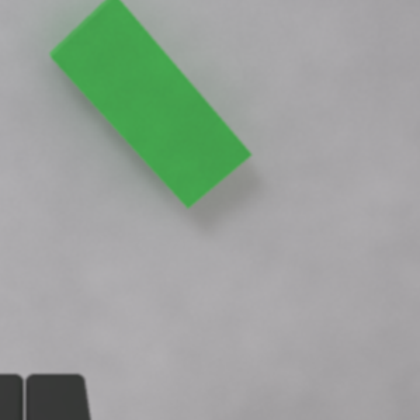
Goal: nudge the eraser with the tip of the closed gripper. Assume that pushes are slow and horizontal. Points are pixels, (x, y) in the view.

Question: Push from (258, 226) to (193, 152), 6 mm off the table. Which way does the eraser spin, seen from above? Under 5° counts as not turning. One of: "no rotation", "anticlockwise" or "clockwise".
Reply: no rotation
